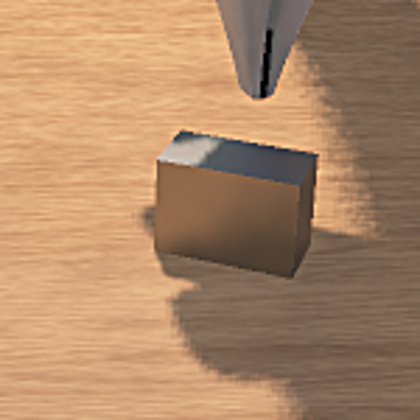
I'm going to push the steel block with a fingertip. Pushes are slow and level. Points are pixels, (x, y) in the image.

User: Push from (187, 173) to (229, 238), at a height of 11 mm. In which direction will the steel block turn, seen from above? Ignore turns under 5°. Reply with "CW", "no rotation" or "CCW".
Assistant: CCW

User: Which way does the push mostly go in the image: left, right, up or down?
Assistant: down
